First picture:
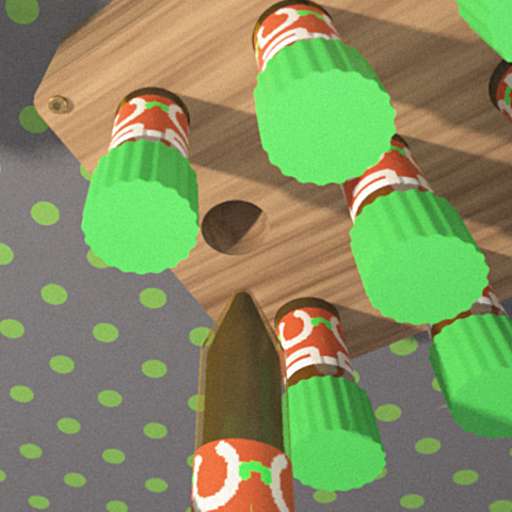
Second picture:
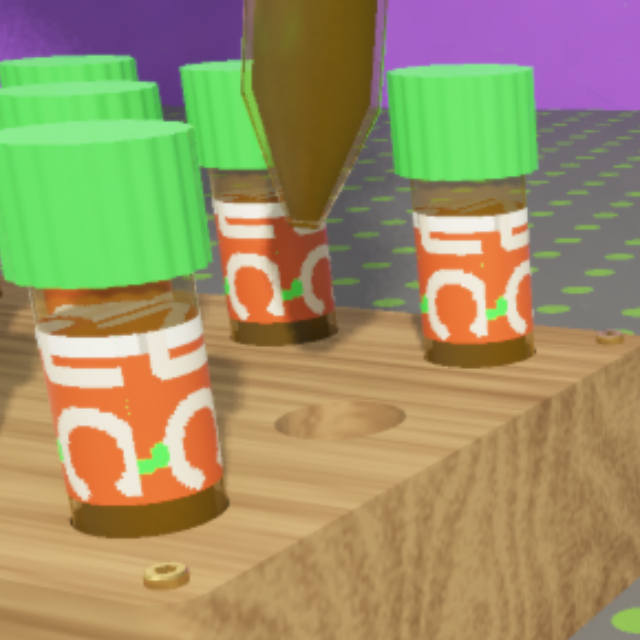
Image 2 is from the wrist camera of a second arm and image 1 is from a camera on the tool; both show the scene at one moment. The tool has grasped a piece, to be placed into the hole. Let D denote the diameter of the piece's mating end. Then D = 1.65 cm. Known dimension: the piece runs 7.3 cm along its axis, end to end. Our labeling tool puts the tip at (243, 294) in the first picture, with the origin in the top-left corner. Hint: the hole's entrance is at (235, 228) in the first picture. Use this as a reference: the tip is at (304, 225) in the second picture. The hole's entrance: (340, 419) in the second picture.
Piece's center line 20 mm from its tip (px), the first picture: (242, 378)
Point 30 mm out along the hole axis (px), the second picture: (314, 187)
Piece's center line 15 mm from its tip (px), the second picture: (311, 100)
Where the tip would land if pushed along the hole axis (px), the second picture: (326, 421)
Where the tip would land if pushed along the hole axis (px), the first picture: (236, 222)

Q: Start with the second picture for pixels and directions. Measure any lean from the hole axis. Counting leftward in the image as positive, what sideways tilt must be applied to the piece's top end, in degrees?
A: 10°
